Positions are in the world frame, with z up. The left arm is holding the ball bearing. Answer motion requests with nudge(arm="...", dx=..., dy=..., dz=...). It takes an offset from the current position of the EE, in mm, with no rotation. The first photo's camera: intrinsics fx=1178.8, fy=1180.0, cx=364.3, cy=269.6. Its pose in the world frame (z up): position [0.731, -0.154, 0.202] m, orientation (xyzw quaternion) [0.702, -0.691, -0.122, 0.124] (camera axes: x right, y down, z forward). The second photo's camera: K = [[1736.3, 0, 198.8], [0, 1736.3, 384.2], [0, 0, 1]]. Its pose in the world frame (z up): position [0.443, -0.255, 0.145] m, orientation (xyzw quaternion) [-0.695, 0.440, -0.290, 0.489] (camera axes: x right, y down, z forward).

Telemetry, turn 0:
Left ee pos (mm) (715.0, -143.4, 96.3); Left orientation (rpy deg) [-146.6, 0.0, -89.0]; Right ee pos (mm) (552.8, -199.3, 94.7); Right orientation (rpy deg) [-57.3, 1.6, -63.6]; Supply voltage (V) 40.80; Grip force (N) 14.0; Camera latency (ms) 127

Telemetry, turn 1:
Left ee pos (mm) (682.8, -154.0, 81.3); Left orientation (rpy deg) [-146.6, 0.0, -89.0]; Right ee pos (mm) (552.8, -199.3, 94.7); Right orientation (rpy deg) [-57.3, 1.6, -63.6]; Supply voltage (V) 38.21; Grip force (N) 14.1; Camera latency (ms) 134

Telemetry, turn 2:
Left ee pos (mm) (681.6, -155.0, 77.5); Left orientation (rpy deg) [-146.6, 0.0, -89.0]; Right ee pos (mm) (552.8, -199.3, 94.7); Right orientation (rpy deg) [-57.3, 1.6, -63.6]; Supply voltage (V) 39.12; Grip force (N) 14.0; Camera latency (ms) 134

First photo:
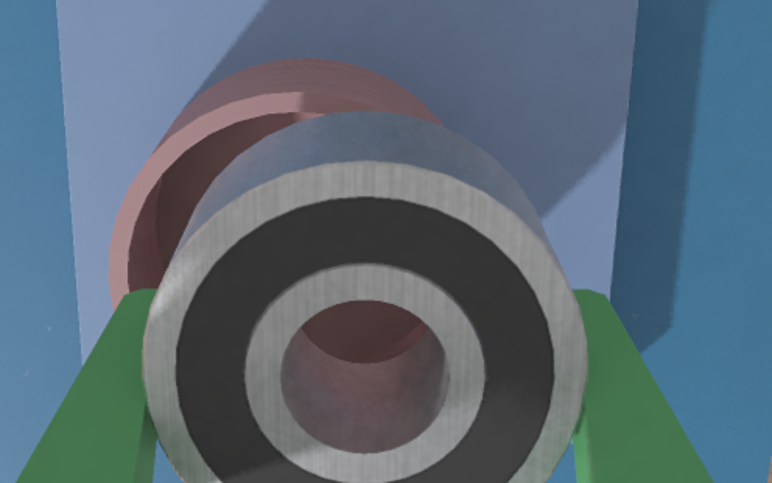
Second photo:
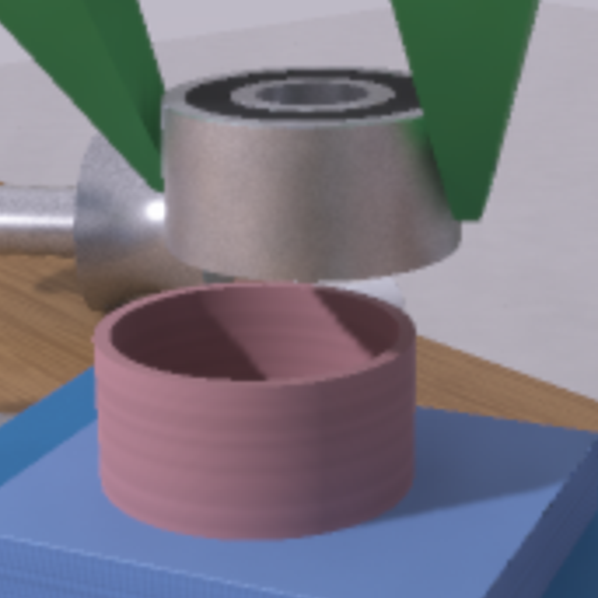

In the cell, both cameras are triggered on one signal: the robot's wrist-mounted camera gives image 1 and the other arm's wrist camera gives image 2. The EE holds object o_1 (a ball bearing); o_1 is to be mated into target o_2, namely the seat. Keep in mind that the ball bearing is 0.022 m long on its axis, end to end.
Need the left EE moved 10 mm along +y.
nudge(arm="left", dx=0.0, dy=10.0, dz=0.0)

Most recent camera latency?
134 ms
